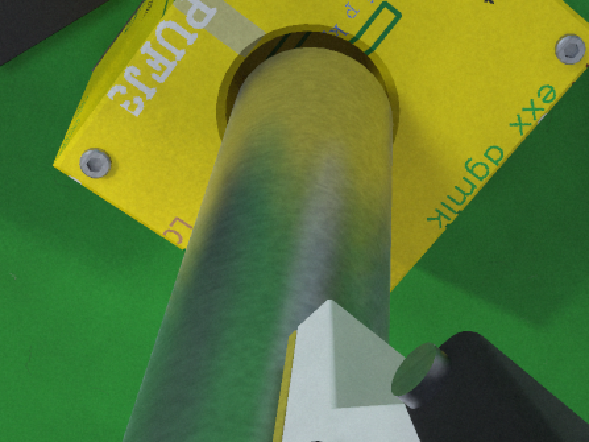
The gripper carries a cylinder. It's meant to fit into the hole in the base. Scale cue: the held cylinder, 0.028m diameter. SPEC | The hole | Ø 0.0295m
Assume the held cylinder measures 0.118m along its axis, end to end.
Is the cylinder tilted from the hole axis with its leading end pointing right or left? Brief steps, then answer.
Leading end at (313, 123)
50 mm back along its center line: (288, 269)
If it were straight, that would be at (333, 241)
The difference has a component of 49.3 px left
At about 7.35 px/mm, that's 49.3 / 7.35 = 6.7 mm
Its tail end leans asin(6.7 / 50) = 8° that way, so its leading end points right
Answer: right
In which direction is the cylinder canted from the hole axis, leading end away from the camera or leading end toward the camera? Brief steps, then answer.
Leading end at (313, 123)
50 mm back along its center line: (288, 269)
If it were straight, that would be at (333, 241)
The difference has a component of 22.5 px away from the camera
At about 6.63 px/mm, that's 22.5 / 6.63 = 3.4 mm
Its tail end leans asin(3.4 / 50) = 4° that way, so its leading end points toward the camera
Answer: toward
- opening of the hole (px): (308, 115)
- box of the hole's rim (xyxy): [225, 33, 390, 191]
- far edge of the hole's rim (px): (321, 190)
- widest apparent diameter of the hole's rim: 165 px
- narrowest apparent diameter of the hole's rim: 157 px
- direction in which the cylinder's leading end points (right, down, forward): [-0.01, -0.50, 0.86]
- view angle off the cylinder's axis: 24°
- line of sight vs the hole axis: 18°
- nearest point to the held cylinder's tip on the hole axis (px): (310, 121)
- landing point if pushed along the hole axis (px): (312, 116)
